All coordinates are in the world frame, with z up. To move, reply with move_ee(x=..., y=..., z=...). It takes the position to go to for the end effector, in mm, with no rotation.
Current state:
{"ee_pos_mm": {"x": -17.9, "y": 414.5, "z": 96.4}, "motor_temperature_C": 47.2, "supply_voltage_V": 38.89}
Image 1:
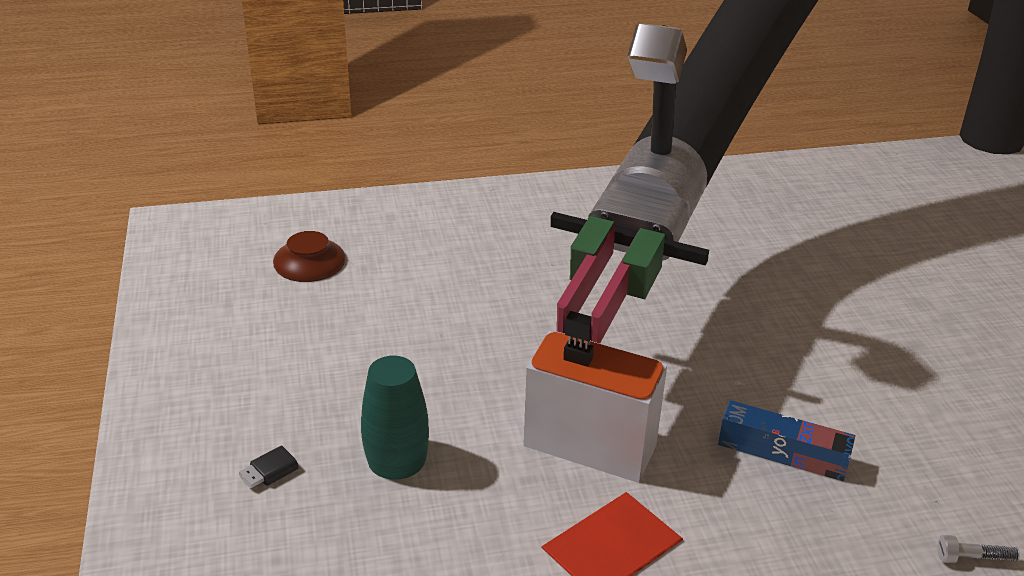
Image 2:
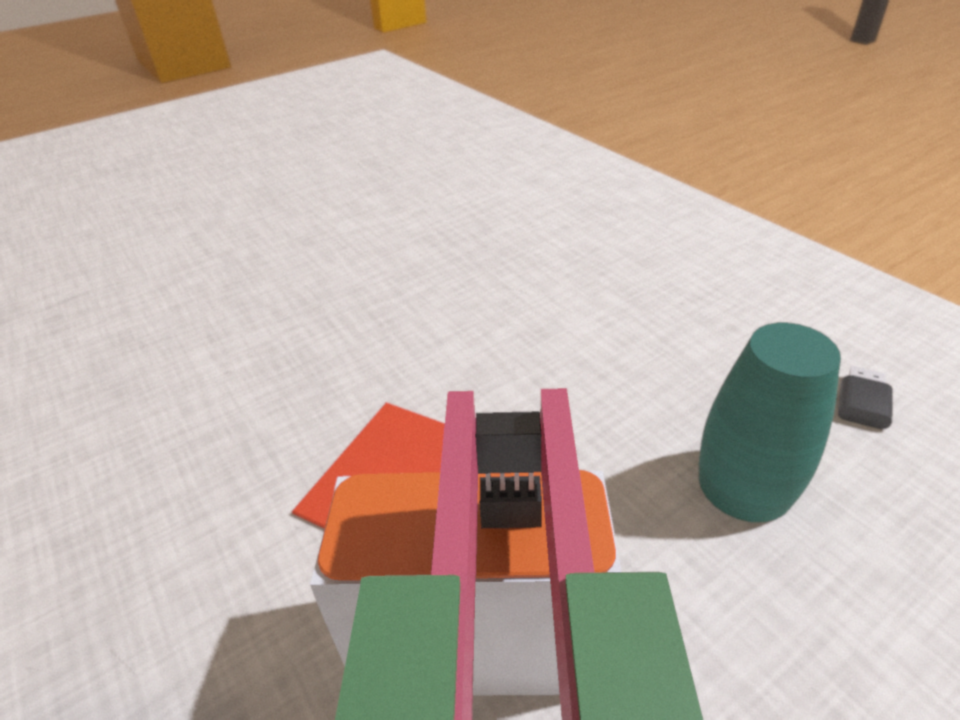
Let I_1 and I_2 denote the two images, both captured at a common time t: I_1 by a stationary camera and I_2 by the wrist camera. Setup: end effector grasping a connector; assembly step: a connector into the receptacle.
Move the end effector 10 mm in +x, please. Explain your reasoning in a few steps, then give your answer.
Now at {"x": -17.9, "y": 414.5, "z": 96.4}
Move by {"x": 10.0, "y": 0.0, "z": 0.0}
x: -17.9 + 10.0 = -7.9
y: 414.5 + 0.0 = 414.5
z: 96.4 + 0.0 = 96.4
Answer: move_ee(x=-7.9, y=414.5, z=96.4)

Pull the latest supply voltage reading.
38.89 V
